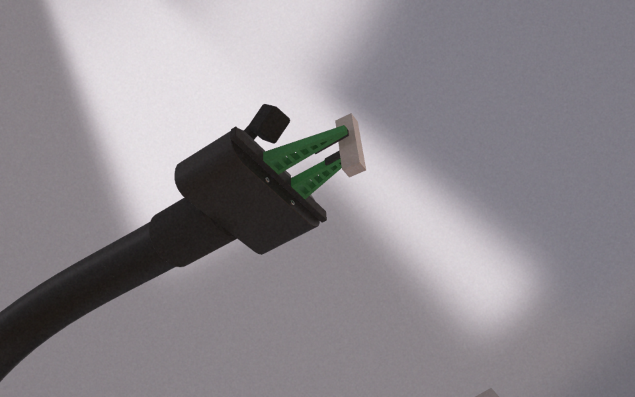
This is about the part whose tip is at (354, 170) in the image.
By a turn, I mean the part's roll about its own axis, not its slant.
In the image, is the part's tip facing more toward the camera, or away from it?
toward
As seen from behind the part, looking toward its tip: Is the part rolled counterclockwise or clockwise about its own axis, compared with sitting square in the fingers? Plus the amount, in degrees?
counterclockwise, 5.3°
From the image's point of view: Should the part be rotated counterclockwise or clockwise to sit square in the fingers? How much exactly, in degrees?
counterclockwise, 5.3°
